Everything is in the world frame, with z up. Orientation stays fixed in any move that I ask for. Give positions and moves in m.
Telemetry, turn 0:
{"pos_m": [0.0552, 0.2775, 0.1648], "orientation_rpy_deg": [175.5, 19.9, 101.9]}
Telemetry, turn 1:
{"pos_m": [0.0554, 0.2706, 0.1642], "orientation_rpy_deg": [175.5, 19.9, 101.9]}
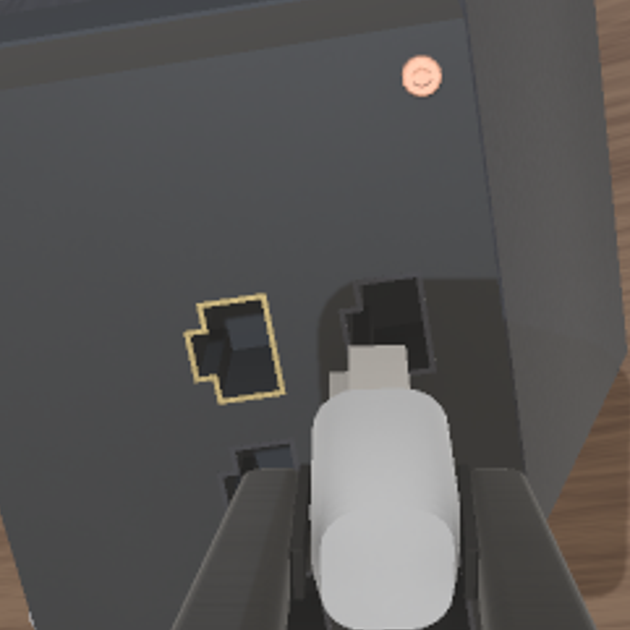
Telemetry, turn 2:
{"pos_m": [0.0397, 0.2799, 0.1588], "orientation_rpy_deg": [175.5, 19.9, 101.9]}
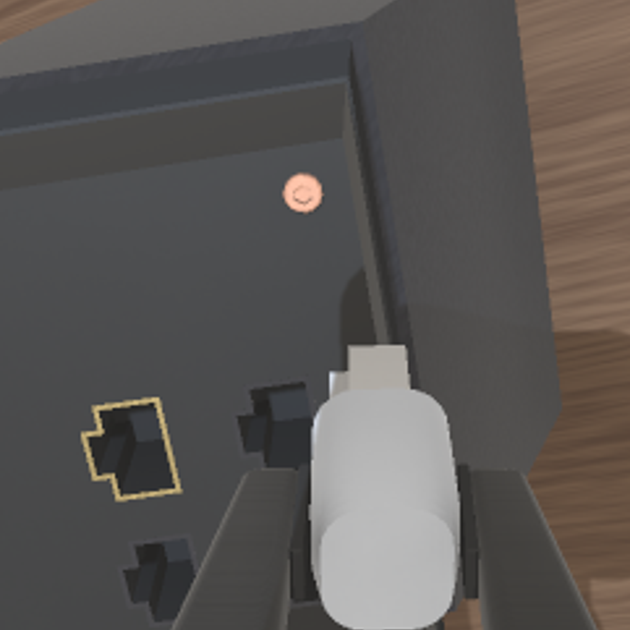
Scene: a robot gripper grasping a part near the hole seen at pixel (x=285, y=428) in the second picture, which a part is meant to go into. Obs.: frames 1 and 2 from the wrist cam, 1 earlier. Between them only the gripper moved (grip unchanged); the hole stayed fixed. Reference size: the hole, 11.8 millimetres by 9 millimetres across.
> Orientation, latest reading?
[175.5, 19.9, 101.9]

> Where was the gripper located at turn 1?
[0.0554, 0.2706, 0.1642]
